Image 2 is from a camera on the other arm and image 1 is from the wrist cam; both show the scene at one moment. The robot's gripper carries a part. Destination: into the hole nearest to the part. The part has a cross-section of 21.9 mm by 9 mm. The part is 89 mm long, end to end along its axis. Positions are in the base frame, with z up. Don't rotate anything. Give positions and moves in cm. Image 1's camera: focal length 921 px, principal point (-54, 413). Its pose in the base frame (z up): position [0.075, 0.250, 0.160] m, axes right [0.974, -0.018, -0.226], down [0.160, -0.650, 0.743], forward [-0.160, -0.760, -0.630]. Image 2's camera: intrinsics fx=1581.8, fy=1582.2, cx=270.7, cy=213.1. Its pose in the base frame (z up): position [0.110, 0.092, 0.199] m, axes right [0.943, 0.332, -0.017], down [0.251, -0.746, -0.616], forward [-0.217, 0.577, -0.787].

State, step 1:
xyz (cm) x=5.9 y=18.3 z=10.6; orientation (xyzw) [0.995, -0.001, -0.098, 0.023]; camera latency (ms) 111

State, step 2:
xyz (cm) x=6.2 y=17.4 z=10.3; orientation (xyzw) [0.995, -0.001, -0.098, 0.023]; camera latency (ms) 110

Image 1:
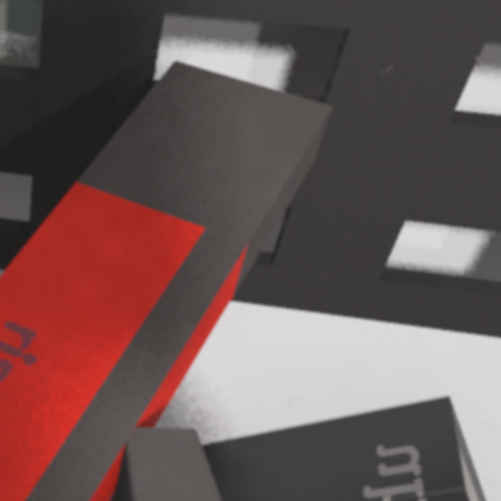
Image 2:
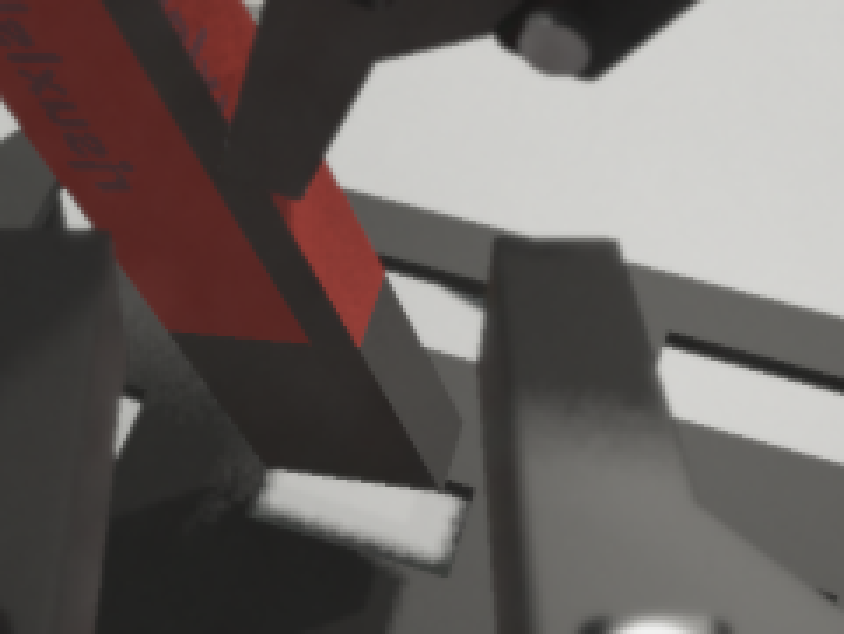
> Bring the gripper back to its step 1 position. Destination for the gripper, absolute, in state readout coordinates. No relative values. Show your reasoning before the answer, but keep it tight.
Now at x=6.2 y=17.4 z=10.3
Move by x=-0.3 y=0.9 z=0.3
x: 6.2 - 0.3 = 5.9
y: 17.4 + 0.9 = 18.3
z: 10.3 + 0.3 = 10.6
So: x=5.9 y=18.3 z=10.6
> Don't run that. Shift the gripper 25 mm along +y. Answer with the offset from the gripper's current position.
x=0.0 y=2.5 z=0.0
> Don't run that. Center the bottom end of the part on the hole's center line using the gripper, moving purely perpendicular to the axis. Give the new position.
x=6.2 y=17.4 z=10.3
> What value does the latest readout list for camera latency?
110 ms
